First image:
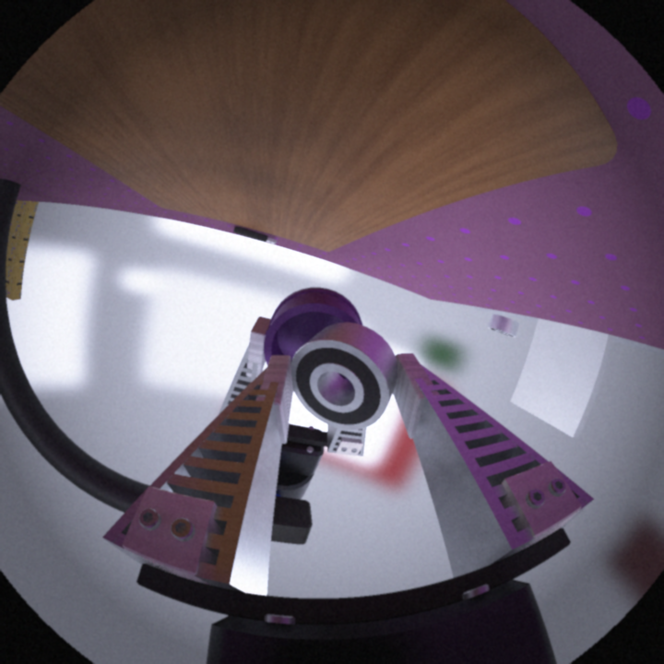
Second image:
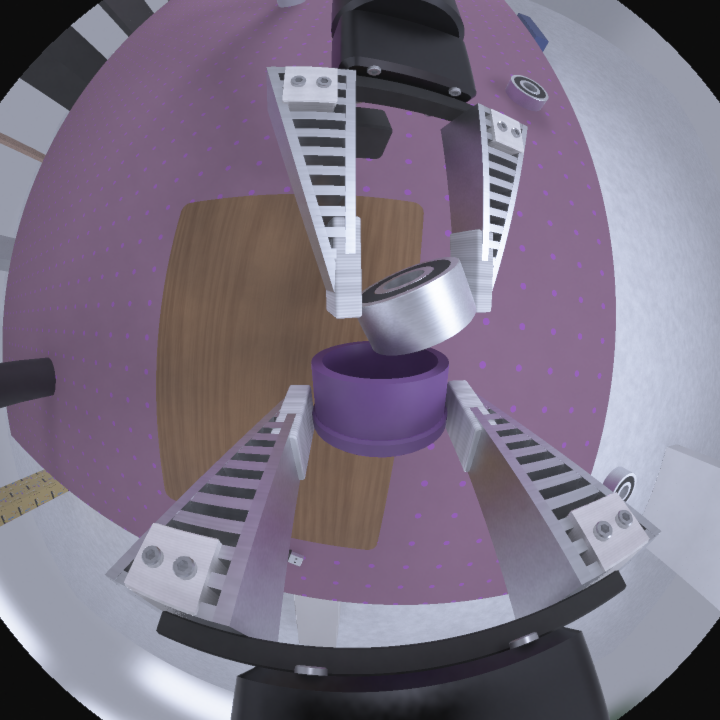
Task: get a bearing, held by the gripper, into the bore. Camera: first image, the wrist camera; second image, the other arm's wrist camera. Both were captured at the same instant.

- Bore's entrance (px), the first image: (315, 353)
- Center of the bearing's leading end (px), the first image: (351, 367)
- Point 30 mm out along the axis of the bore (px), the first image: (313, 389)
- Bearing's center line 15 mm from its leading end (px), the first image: (339, 384)
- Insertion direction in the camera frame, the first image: [-0.04, -0.40, 0.92]
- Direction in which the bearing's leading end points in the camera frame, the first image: [0.40, -0.36, 0.84]
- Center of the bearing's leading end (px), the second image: (422, 323)
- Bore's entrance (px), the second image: (380, 357)
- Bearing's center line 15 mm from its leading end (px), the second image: (407, 289)
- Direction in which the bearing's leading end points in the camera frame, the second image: [0.44, 0.81, 0.38]
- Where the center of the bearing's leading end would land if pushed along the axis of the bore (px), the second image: (421, 353)
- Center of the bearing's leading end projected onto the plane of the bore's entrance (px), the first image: (349, 354)

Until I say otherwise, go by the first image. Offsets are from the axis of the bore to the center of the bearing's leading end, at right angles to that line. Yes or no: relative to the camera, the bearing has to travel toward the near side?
Yes

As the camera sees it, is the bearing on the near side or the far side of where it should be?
the far side

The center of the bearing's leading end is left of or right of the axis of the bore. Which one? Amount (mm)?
Right, 17 mm

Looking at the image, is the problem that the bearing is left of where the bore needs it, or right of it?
It's right of it.

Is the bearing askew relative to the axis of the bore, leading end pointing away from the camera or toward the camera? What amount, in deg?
Away, 2.4 degrees

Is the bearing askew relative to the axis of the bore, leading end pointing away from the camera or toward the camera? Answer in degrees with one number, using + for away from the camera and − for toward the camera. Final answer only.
2.4

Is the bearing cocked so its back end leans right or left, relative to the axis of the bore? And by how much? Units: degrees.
Left, 25.7 degrees

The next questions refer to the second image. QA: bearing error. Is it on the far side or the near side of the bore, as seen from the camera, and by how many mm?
Far side, 6 mm
